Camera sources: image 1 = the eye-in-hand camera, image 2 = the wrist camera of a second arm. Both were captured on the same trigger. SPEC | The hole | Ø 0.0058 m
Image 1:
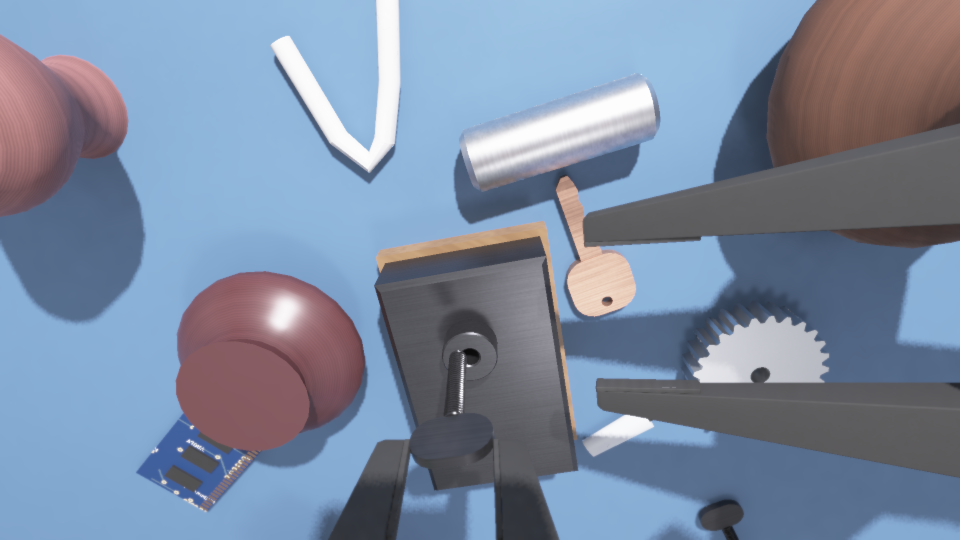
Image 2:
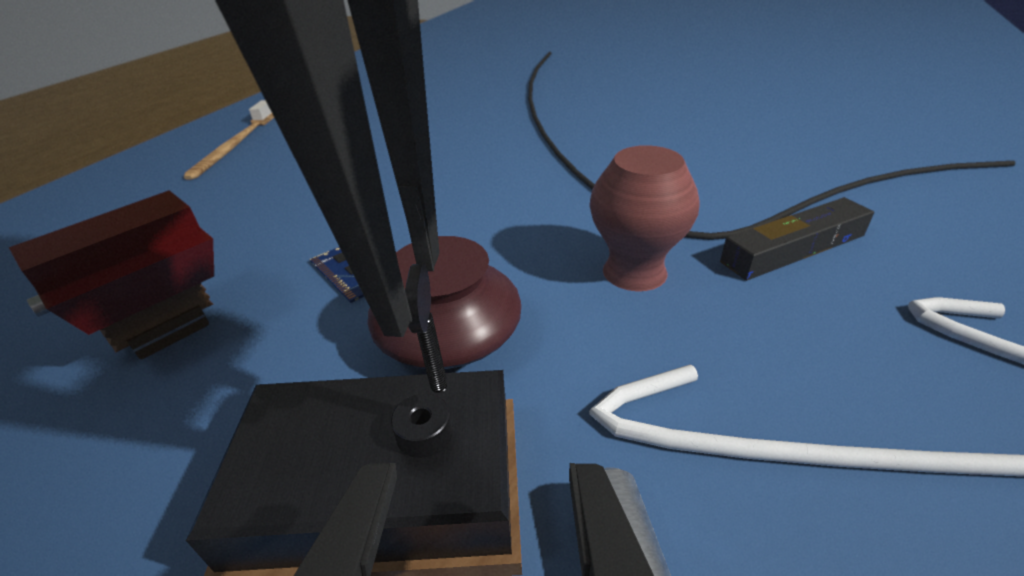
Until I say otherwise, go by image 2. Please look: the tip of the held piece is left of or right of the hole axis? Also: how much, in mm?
6.9 mm right

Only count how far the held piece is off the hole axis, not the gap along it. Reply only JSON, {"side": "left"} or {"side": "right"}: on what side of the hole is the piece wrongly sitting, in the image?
{"side": "right"}

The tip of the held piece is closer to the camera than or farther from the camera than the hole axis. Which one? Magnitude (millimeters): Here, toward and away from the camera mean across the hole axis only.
0.1 mm farther

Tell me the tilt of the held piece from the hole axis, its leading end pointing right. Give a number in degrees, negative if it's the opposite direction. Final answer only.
1

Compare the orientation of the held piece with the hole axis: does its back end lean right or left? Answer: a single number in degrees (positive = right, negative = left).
-1
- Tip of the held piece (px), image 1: (458, 357)
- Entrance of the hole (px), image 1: (469, 357)
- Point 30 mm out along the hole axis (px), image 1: (466, 423)
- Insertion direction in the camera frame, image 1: [0.01, -0.38, 0.92]
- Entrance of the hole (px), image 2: (420, 415)
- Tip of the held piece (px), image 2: (439, 386)
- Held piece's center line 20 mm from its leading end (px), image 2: (427, 335)
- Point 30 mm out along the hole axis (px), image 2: (402, 340)
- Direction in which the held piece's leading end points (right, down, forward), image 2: [0.07, 0.78, 0.62]
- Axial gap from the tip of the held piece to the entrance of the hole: 9.8 mm
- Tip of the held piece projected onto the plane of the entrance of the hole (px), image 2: (443, 409)
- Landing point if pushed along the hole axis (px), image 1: (459, 339)

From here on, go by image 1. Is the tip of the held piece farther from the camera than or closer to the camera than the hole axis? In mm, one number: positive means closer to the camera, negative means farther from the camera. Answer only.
6.1
